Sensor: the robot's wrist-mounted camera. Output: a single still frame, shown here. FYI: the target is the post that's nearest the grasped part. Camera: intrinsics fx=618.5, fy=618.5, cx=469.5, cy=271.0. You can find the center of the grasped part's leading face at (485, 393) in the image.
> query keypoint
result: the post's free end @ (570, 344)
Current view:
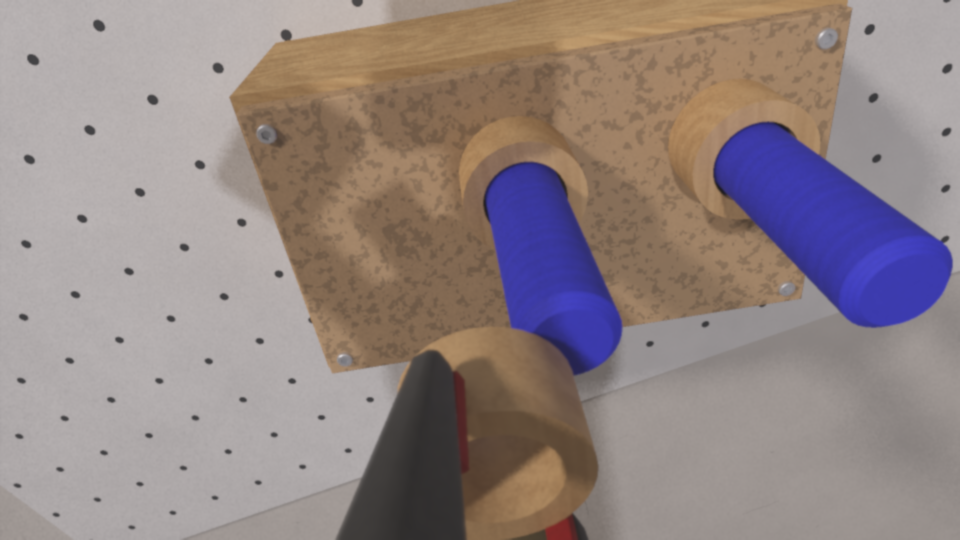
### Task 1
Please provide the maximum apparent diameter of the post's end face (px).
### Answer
86

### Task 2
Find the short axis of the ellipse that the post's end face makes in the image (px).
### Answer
64

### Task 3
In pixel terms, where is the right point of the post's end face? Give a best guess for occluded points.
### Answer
(613, 335)

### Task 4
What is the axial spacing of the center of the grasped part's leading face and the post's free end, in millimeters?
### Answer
2

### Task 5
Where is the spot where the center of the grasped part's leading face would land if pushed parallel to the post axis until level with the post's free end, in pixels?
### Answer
(484, 385)

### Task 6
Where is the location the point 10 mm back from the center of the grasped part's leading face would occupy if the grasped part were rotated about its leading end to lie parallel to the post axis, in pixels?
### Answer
(491, 441)

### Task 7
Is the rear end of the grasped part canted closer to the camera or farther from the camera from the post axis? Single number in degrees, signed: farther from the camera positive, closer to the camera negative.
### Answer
2

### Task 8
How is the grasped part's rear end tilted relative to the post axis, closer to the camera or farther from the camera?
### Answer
farther

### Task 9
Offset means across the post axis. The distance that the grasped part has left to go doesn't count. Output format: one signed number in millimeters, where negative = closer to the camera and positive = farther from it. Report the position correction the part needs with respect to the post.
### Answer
-5

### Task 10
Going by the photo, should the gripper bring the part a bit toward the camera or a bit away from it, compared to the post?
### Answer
A bit toward the camera, 5 mm.

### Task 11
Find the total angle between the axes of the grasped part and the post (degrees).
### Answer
2

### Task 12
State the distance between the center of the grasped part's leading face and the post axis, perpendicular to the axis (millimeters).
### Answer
16
